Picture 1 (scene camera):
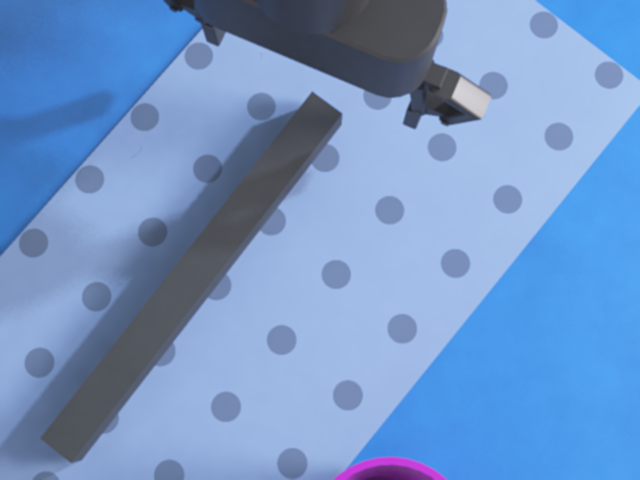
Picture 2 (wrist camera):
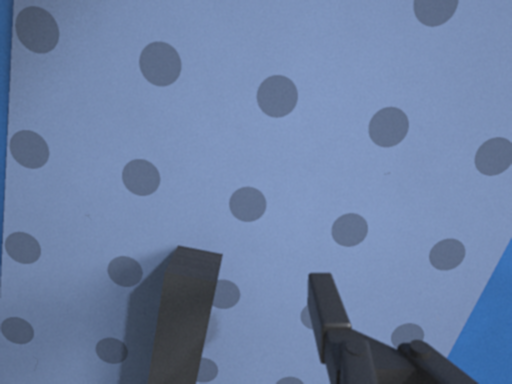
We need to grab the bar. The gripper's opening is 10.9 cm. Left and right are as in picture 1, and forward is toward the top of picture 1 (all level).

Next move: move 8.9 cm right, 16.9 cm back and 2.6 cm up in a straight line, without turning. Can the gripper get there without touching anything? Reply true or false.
true
